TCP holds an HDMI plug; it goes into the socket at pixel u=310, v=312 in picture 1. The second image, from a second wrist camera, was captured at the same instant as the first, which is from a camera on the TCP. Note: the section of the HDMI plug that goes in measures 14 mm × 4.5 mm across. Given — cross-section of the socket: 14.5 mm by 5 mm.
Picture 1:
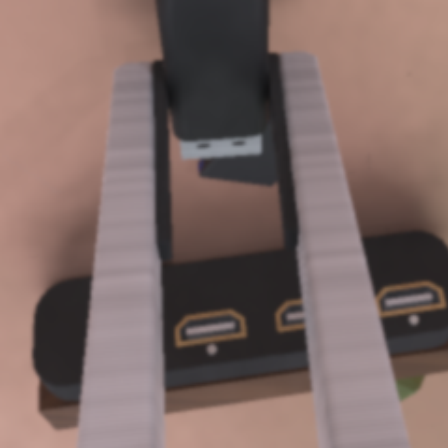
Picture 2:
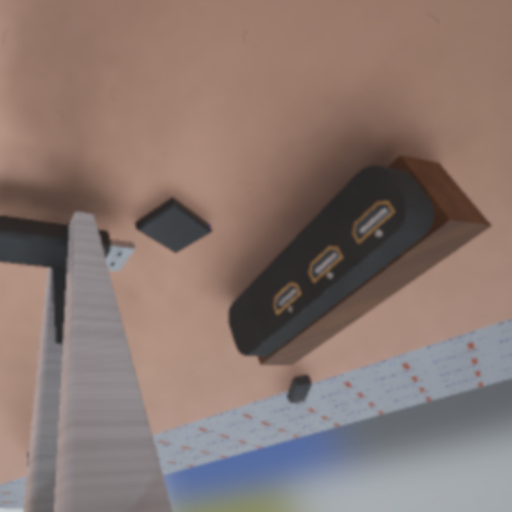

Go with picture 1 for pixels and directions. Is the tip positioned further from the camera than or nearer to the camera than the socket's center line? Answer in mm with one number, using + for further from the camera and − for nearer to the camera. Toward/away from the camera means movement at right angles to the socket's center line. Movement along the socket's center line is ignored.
6.8
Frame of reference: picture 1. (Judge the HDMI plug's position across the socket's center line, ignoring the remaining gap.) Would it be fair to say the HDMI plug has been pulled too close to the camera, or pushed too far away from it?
pushed
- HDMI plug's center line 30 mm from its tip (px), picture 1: (215, 45)
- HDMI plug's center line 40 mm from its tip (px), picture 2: (9, 240)
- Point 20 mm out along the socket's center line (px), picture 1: (308, 279)
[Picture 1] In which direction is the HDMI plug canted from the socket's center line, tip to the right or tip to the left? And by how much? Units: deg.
Left, 3.9°
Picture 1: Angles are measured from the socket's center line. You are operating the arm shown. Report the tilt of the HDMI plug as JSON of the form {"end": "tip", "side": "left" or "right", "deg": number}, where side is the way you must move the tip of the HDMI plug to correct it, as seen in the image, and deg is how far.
{"end": "tip", "side": "right", "deg": 3.9}
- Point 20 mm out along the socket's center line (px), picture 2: (277, 258)
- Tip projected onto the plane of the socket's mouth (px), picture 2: (294, 268)
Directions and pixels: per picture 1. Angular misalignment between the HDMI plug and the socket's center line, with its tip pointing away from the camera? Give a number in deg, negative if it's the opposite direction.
-0.3
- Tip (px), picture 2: (126, 255)
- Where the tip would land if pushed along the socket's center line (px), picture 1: (249, 293)
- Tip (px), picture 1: (221, 146)
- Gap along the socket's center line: 69.8 mm
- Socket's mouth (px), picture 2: (323, 262)
